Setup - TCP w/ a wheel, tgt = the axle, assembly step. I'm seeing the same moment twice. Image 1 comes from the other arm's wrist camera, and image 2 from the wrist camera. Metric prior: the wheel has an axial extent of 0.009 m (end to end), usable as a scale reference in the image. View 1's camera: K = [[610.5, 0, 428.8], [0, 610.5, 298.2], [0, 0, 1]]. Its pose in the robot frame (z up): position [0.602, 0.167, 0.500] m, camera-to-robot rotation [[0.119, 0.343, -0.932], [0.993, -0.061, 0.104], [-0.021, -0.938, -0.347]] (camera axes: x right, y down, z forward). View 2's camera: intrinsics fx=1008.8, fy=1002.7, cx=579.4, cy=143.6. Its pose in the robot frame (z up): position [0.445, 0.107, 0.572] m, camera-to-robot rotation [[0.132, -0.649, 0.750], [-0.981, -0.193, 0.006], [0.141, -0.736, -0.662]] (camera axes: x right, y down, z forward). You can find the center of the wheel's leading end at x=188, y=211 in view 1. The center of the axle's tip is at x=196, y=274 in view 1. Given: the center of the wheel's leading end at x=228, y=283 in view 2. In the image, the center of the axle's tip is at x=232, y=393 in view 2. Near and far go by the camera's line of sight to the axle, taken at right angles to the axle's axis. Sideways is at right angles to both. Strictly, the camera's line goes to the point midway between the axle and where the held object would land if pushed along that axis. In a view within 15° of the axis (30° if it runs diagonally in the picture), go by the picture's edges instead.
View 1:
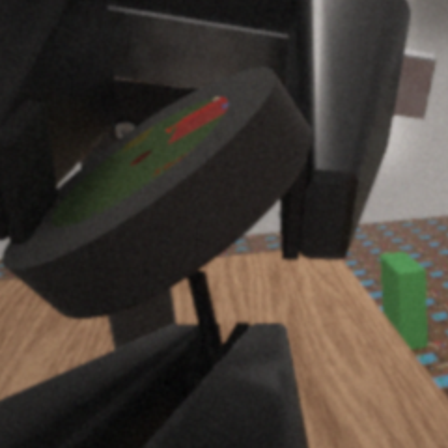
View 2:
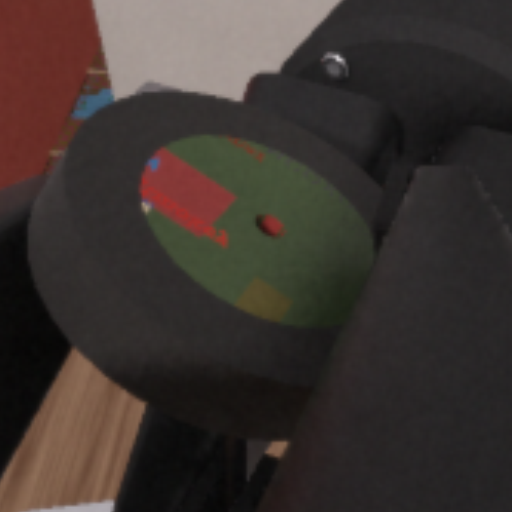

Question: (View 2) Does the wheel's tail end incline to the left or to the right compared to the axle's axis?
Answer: Right
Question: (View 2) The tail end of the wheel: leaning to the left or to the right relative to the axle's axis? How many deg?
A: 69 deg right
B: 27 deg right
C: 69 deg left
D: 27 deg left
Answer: B
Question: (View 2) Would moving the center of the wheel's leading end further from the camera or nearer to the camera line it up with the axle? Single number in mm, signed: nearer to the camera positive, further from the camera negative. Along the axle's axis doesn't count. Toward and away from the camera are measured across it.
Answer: 4.5
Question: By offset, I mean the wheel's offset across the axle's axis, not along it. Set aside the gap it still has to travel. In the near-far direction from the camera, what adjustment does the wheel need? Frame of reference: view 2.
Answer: Move it nearer the camera.
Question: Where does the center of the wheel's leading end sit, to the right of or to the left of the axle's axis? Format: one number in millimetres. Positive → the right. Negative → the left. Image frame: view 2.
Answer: -0.3
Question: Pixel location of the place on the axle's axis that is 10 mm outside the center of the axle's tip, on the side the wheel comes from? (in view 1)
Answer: x=183, y=216
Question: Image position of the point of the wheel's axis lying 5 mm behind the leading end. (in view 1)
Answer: x=163, y=183
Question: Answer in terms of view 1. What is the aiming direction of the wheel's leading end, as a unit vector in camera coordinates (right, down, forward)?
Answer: [0.44, 0.68, 0.58]
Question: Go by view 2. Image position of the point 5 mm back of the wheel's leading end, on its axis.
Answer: x=250, y=252
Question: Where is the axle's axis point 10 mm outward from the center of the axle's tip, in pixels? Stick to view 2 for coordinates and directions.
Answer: x=232, y=326
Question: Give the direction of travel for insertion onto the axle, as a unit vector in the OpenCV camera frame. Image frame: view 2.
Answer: [-0.16, 0.85, 0.50]
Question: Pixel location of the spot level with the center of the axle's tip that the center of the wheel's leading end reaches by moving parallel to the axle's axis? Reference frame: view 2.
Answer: x=229, y=366
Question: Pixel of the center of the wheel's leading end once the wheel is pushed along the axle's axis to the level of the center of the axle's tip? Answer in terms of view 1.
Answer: x=204, y=286
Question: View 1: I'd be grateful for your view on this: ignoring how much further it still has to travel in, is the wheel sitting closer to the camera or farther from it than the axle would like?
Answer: closer
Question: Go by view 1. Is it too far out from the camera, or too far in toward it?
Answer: Too far in toward the camera, 4.4 mm.
